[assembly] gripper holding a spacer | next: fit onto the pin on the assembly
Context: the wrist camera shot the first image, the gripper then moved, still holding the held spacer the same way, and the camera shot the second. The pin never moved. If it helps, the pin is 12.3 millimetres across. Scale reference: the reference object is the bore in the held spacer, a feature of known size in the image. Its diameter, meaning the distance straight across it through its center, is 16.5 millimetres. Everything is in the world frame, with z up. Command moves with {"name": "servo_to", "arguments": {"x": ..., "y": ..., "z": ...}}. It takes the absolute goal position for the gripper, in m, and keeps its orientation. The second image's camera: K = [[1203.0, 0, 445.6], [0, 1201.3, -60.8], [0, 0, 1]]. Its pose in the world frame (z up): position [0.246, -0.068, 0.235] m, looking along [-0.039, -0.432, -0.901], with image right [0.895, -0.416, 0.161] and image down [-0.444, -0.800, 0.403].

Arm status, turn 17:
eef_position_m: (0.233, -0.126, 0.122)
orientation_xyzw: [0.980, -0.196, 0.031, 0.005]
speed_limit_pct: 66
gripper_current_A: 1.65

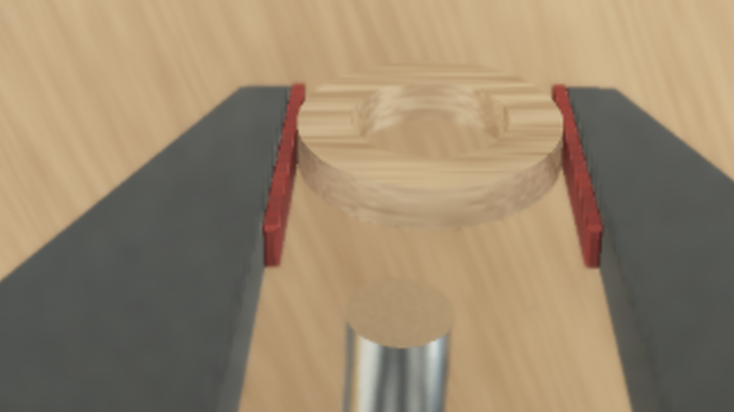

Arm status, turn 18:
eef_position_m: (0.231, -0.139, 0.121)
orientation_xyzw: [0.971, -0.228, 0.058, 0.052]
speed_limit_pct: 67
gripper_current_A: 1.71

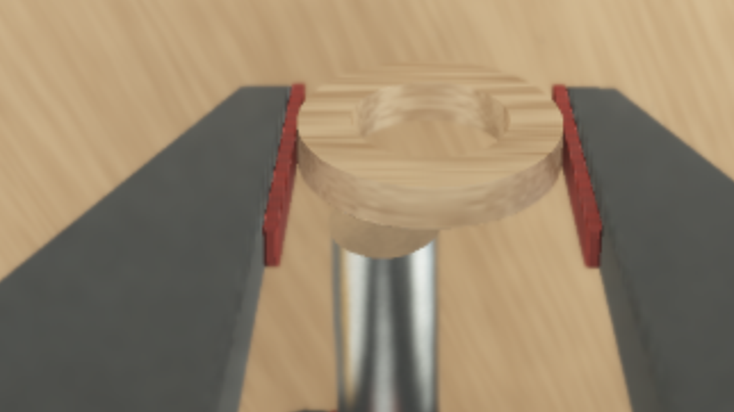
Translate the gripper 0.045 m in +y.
{"name": "servo_to", "arguments": {"x": 0.231, "y": -0.094, "z": 0.121}}
